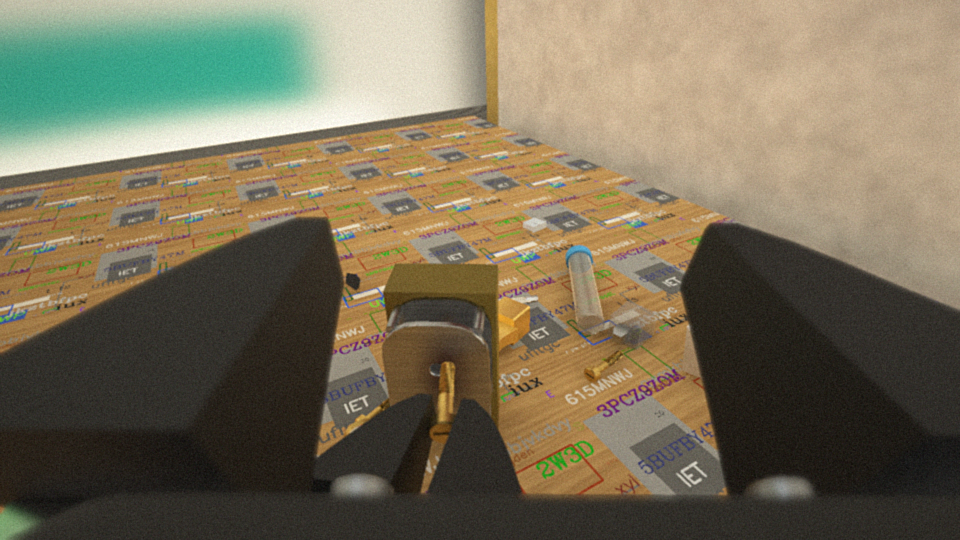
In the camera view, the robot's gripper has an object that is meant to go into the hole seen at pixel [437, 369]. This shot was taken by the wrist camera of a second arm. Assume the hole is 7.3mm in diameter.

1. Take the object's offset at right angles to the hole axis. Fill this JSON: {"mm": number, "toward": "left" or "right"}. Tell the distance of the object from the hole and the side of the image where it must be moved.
{"mm": 4.4, "toward": "left"}
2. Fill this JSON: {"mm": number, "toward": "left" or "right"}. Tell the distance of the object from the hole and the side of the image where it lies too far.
{"mm": 4.4, "toward": "right"}
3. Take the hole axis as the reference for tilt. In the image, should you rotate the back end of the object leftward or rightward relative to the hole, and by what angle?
Leftward, 4.8°
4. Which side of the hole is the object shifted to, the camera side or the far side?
The camera side, 28.5 mm.
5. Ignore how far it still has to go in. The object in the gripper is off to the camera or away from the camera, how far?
To the camera, 28.5 mm.
